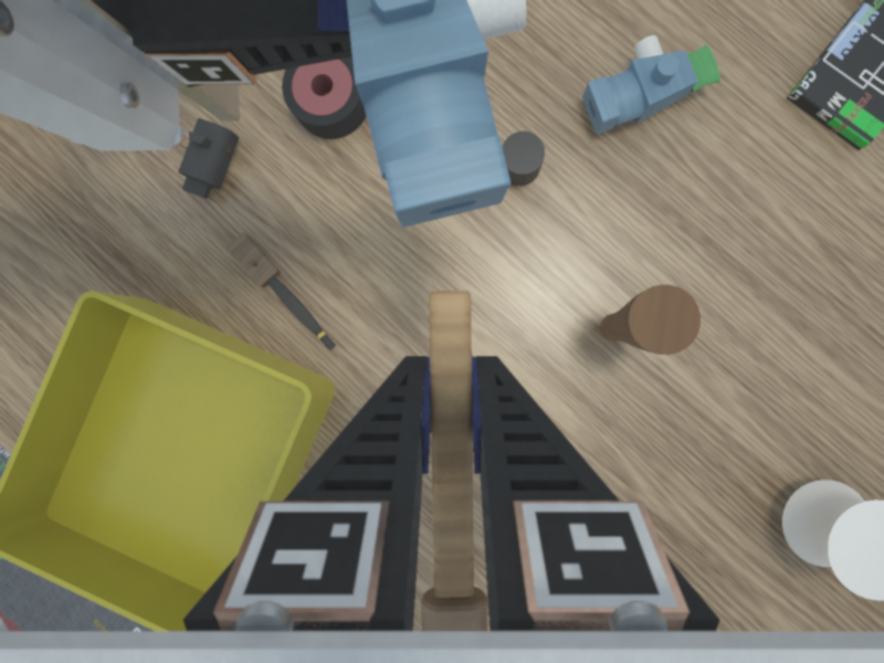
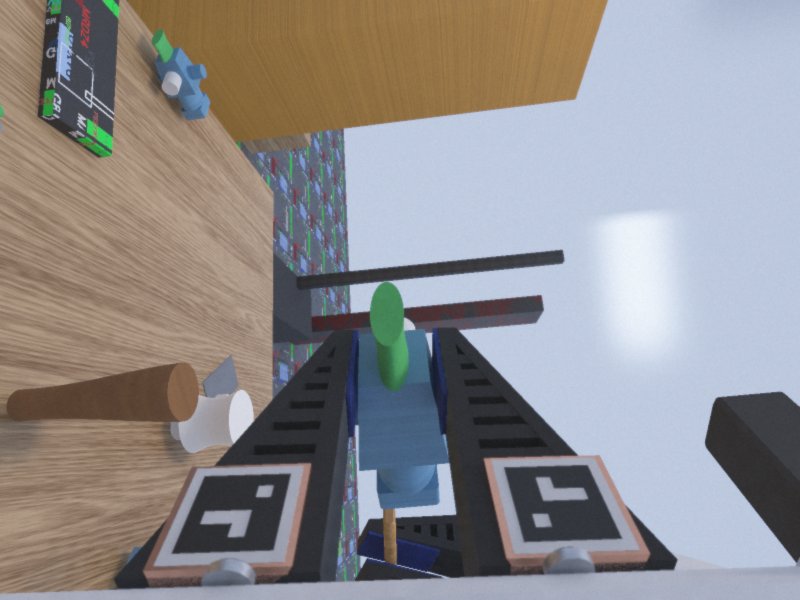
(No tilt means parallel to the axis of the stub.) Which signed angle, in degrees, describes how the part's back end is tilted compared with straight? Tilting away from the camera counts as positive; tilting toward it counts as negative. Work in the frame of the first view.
+4°
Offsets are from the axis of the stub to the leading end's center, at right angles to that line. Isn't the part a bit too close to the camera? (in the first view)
Yes
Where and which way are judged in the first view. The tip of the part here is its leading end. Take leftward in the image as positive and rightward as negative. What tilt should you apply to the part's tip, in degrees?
13°
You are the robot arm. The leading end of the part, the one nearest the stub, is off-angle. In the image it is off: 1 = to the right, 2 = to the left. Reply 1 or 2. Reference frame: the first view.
1
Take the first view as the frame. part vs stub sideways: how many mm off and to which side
0.7 mm, right
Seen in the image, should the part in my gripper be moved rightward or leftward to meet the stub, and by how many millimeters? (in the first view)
Leftward, 0.7 mm
